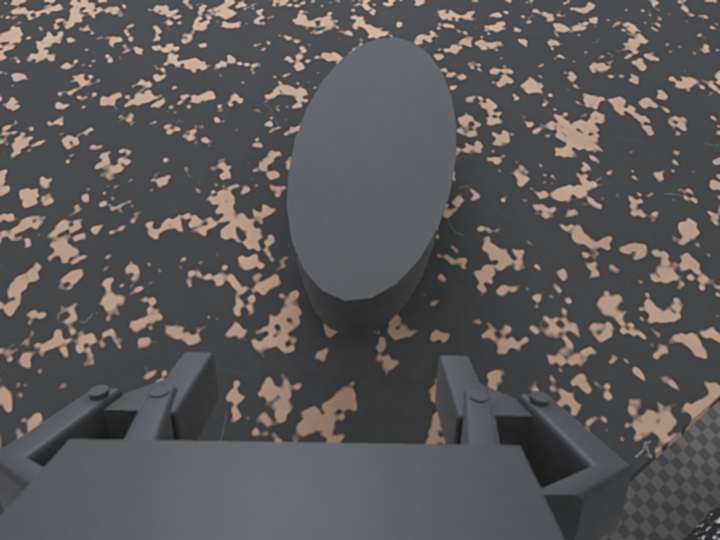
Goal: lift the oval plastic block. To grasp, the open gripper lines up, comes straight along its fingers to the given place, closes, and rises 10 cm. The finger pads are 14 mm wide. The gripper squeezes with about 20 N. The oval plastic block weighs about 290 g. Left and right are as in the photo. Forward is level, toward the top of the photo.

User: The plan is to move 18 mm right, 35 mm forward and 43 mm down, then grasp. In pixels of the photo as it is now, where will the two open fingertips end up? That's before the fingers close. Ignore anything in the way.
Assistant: [301, 315] and [457, 317]

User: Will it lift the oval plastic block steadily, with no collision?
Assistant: No.
